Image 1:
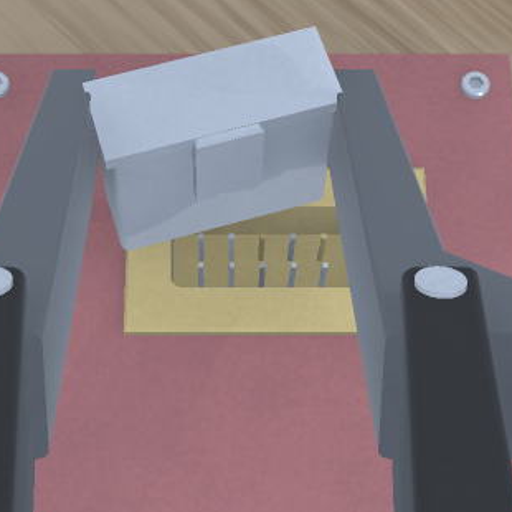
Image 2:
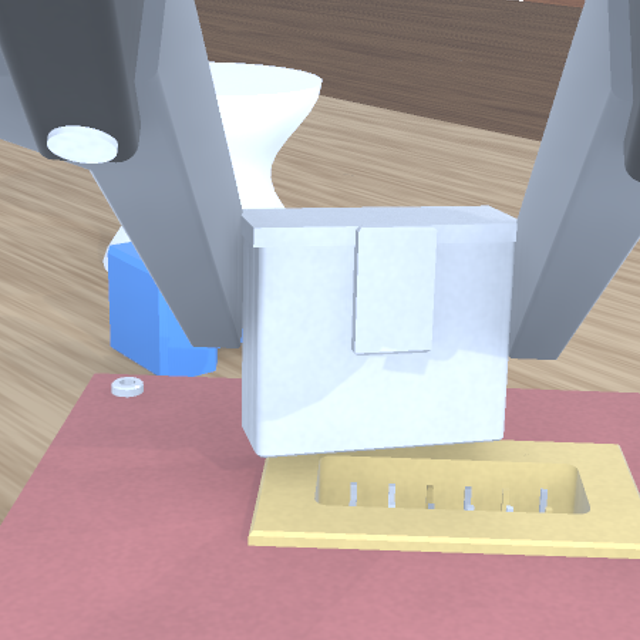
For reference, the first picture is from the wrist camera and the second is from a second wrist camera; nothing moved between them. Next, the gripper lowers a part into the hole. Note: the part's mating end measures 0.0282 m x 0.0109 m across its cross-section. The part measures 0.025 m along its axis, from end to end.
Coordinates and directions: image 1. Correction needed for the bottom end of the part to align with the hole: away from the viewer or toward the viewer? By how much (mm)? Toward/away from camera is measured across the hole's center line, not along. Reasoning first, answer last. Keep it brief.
Image 1: bottom at [213, 192], hole at [278, 246]
Image 2: bottom at [372, 432], hole at [450, 483]
Let g be the gap along the axis, d the offset away from image 1's camera, and s the offset to the right in image 1
s ≈ -9.1 mm
In image 1 it looks 6.2 mm out along the axis: 0.38 g + 0.92 d + 0.06 s = 6.2
In image 2 it looks 5.0 mm out along the axis: 0.89 g + 0.46 d + 0.01 s = 5.0
Solving: g = 2.5 mm, d = 6.3 mm
So: Toward, 6.3 mm
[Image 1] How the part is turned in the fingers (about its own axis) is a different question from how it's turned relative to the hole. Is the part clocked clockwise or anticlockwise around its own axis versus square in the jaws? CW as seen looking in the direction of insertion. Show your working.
Across its bottom, its midline runs from [112, 218] to [312, 166]
Square in the fingers, that would run from [109, 192] to [318, 191]
So it's rolled about 16° anticlockwise
So: Anticlockwise
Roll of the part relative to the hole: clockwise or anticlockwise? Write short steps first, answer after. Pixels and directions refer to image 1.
Across its bottom, its midline runs from [112, 218] to [312, 166]
Matched to the hole, that would run from [109, 192] to [318, 191]
So it's rolled about 16° anticlockwise
So: Anticlockwise
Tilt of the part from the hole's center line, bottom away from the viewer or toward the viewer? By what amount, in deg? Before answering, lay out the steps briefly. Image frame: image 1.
If it were straight, the part would be seen about 24° from end-on
It's seen about 29° from end-on
Its back end leans 29 - 24 = 5° away from the viewer, so its bottom points toward the viewer
So: Toward, 5°
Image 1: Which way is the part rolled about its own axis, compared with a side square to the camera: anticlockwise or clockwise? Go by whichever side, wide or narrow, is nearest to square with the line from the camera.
Anticlockwise
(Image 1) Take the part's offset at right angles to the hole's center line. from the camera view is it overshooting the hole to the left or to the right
to the left
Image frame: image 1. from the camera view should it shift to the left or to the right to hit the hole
to the right
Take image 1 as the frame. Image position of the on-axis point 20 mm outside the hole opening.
[285, 184]
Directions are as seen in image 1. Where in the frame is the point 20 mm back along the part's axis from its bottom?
[213, 113]
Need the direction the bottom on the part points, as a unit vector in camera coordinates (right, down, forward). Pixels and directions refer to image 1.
[0.00, 0.54, 0.84]
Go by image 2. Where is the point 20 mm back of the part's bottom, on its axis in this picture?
[378, 259]
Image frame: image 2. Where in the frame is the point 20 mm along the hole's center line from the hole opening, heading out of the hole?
[461, 309]
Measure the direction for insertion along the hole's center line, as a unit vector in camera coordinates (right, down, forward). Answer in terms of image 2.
[-0.04, 0.95, 0.30]
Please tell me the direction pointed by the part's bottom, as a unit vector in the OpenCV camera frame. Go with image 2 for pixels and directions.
[-0.04, 0.98, 0.22]
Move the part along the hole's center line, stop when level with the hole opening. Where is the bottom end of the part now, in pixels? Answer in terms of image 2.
[371, 452]
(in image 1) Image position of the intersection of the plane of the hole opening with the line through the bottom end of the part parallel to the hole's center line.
[213, 199]
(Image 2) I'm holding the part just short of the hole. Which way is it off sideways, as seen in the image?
Left.
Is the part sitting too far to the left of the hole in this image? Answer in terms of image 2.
Yes
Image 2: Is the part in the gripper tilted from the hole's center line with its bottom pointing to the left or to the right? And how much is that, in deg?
0°
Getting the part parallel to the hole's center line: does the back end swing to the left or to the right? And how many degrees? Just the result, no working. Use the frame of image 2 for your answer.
0°
